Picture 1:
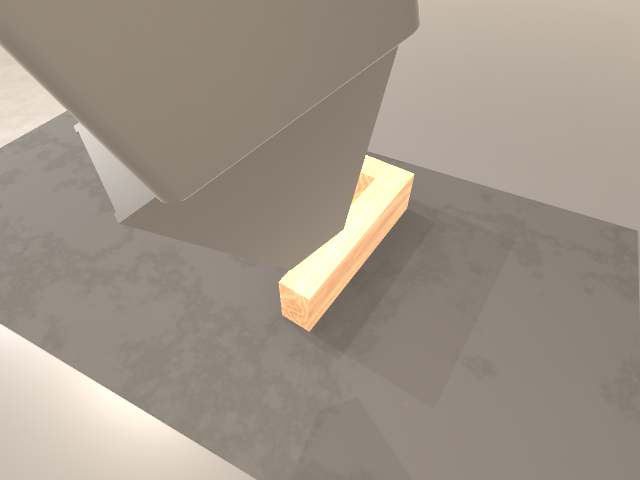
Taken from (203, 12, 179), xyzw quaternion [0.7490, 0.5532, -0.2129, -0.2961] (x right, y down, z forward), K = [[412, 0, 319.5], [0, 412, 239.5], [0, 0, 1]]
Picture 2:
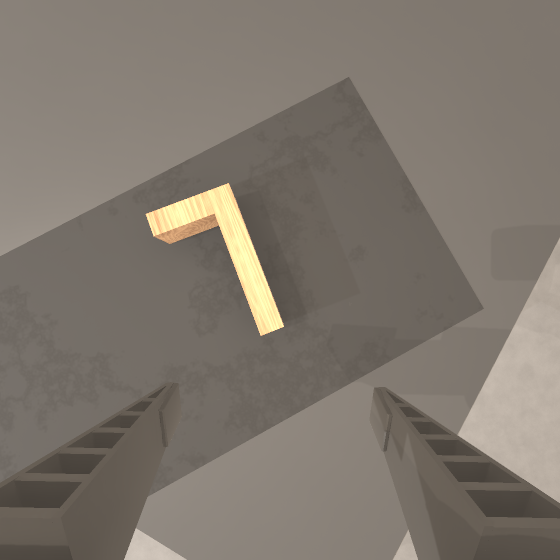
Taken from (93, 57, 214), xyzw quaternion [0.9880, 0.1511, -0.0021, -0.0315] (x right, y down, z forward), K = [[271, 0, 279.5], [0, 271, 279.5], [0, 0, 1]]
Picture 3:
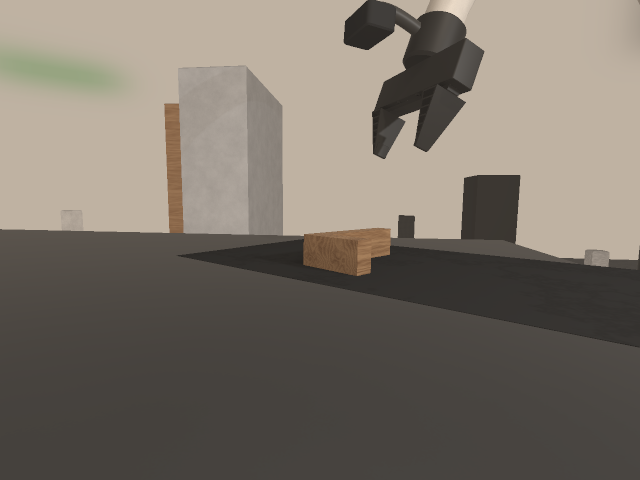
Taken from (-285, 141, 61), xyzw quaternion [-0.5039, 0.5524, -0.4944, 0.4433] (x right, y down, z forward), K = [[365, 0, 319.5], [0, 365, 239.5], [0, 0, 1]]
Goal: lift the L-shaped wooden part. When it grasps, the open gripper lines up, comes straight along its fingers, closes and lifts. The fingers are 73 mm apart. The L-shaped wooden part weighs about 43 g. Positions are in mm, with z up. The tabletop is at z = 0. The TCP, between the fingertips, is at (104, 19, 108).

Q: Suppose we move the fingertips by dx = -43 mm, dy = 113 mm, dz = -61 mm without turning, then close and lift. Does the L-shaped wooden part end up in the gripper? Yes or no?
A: No
